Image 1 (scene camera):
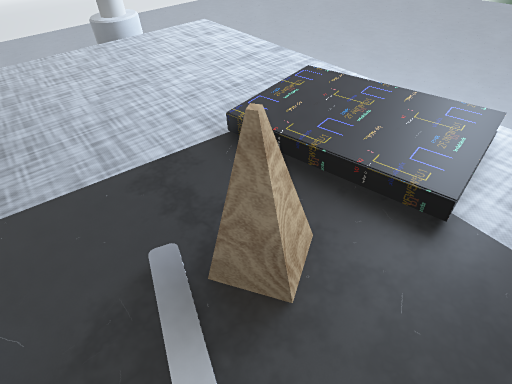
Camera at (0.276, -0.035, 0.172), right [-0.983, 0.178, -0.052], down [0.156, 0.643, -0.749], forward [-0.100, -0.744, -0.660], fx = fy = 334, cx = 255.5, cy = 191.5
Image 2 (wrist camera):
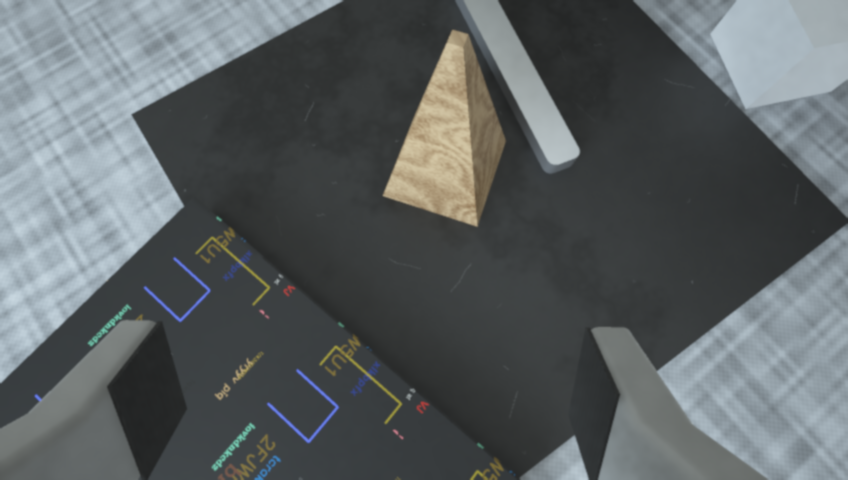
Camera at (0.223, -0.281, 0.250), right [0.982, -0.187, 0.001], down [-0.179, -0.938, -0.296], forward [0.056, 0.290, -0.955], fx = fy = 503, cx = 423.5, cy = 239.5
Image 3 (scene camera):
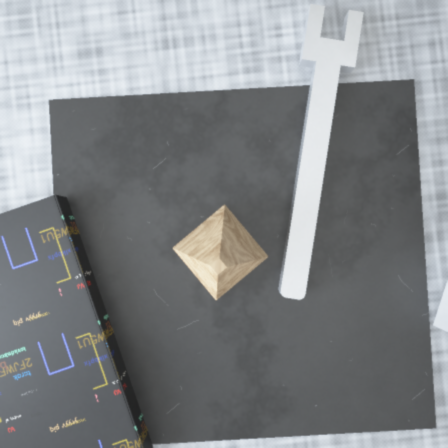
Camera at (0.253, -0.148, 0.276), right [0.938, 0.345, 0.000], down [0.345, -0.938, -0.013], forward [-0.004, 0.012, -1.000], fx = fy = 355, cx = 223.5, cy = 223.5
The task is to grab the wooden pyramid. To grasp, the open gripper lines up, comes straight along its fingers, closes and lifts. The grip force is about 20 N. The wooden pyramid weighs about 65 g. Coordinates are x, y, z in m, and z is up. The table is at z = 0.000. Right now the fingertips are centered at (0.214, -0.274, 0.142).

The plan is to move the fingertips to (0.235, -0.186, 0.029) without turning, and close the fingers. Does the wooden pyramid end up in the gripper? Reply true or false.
false
